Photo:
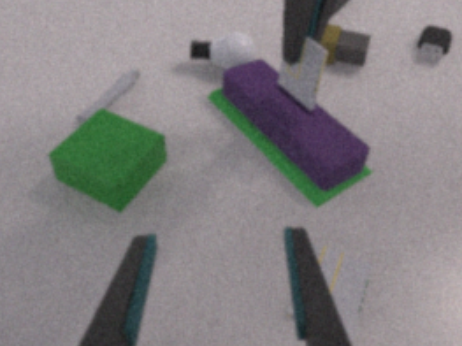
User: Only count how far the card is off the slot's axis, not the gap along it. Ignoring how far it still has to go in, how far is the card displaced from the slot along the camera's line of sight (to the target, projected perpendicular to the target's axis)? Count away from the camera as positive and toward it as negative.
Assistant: -7.2 mm

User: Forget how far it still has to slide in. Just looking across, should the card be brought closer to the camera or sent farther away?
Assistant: farther away
